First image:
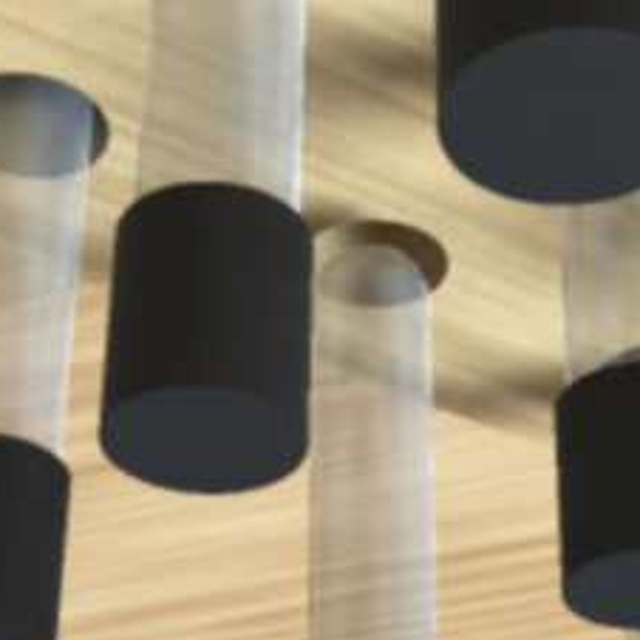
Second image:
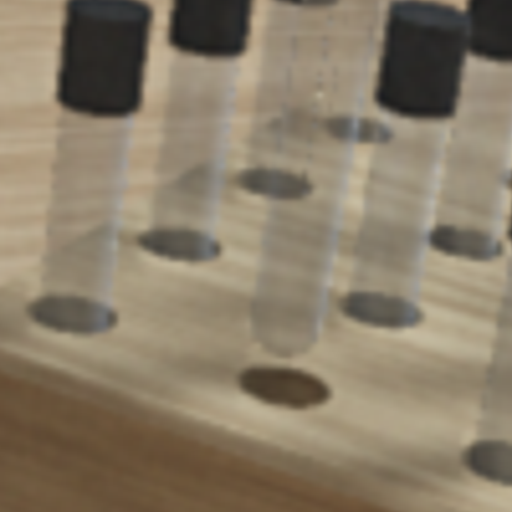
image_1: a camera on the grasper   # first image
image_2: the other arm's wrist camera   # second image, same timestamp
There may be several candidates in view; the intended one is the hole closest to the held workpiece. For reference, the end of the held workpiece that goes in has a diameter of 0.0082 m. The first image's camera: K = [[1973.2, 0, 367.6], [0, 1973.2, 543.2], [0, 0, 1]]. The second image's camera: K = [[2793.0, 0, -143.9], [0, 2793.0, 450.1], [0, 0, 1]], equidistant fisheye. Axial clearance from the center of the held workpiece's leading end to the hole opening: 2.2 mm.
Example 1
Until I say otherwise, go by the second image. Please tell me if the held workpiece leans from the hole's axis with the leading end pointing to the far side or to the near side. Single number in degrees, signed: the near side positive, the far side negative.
-2
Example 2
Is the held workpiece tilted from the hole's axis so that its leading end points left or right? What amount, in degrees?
1° left
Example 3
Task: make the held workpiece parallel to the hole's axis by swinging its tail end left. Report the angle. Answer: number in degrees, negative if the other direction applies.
1
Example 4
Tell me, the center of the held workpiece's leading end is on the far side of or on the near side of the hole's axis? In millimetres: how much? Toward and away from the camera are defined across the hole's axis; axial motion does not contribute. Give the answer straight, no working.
4 mm to the far side
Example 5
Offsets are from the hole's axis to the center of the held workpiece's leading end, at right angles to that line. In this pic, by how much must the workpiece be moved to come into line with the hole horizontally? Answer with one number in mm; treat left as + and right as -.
-1 mm
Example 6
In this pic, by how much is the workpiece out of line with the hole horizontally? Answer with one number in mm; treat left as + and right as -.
+1 mm
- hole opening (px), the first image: [374, 265]
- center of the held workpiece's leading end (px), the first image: [370, 255]
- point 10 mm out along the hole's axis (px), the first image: [373, 381]
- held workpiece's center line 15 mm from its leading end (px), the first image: [371, 443]
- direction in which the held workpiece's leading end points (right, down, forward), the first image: [0.00, -0.90, 0.44]
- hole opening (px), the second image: [284, 386]
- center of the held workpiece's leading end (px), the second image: [279, 352]
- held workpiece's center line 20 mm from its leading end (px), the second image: [307, 192]
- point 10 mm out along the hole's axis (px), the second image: [297, 305]
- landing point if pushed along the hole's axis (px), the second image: [277, 370]
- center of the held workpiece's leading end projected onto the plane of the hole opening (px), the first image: [370, 230]
